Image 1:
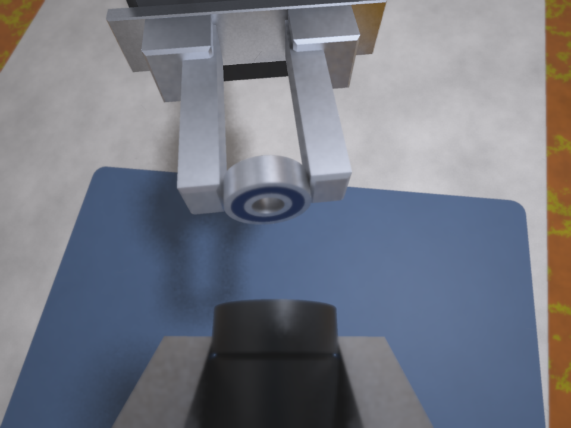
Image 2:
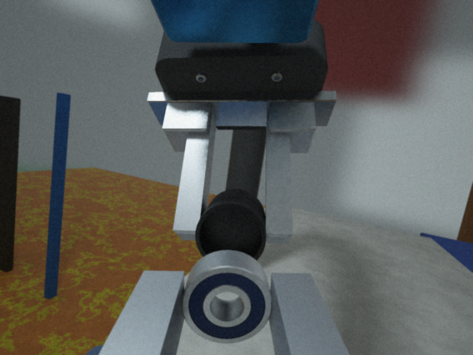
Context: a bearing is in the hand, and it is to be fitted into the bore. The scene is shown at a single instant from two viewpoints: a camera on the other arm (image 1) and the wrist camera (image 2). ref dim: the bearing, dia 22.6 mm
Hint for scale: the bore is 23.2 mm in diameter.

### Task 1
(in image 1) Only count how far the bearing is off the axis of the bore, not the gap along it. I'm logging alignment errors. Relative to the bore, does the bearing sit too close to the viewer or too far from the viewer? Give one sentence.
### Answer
It sits too far from the viewer.
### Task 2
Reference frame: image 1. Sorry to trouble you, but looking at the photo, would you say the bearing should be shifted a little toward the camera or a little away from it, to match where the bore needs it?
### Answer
toward
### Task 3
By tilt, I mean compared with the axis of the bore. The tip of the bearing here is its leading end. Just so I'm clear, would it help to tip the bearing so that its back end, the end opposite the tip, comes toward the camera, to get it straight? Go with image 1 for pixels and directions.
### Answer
Yes
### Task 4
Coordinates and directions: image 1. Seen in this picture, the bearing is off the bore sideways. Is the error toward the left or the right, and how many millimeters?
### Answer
Toward the left, 2.2 mm
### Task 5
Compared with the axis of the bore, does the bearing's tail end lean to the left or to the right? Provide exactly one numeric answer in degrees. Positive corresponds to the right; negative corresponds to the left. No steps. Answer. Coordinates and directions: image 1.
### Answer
-6
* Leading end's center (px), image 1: (268, 205)
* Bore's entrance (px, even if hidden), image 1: (275, 309)
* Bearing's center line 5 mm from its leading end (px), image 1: (266, 189)
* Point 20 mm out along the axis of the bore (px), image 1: (276, 224)
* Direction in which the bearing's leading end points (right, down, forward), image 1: [0.11, 0.89, -0.44]
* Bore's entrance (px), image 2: (230, 237)
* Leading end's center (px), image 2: (227, 287)
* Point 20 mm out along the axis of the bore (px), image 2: (222, 264)
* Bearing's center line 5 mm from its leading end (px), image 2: (227, 299)
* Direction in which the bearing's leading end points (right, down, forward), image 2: [-0.02, -0.24, 0.97]
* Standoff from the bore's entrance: 26.5 mm
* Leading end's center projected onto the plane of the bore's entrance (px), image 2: (236, 246)
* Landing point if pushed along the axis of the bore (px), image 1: (265, 311)
